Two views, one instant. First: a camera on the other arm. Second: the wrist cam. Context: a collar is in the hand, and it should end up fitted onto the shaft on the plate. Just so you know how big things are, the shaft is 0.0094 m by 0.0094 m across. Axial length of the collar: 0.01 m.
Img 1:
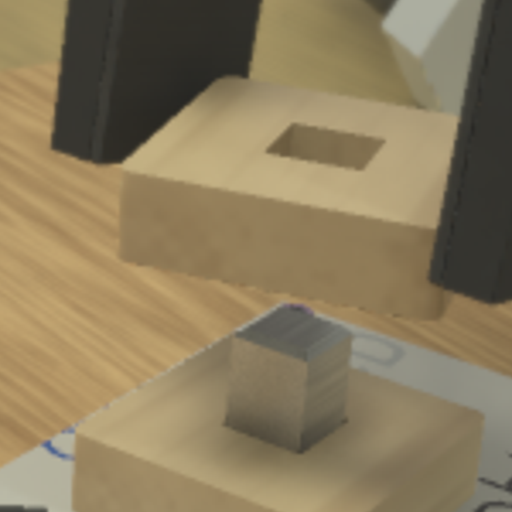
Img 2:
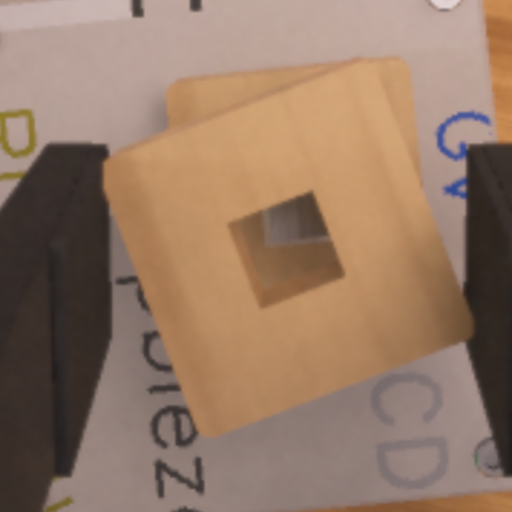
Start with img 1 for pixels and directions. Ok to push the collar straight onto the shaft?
No. Twist the collar 15.3 deg clockwise, as seen from its tail end. Move the collar 1.6 mm left. Then slide it straight on.
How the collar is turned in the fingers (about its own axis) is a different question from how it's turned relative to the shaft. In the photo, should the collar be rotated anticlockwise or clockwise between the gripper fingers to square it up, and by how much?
It should be rotated 21.3° clockwise between the fingers.
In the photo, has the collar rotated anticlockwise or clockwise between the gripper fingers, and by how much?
It has rotated 21.3° anticlockwise between the fingers.
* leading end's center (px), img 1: (317, 234)
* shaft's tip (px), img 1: (294, 326)
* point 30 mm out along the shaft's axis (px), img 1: (319, 58)
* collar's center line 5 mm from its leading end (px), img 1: (322, 190)
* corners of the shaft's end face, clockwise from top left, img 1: (245, 327), (282, 305), (342, 325), (305, 348)
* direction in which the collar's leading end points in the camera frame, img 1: [-0.09, 0.92, 0.38]
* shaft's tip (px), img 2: (298, 208)
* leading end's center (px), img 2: (287, 233)
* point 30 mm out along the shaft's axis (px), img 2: (295, 257)
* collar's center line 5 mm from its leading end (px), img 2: (287, 241)
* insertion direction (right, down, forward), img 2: [0.02, 0.01, 1.00]
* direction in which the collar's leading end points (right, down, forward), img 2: [0.02, 0.01, 1.00]
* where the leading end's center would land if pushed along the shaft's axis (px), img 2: (289, 217)
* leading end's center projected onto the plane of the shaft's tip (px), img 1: (308, 327)
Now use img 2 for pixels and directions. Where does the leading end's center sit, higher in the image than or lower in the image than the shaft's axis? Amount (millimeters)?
1.1 mm lower
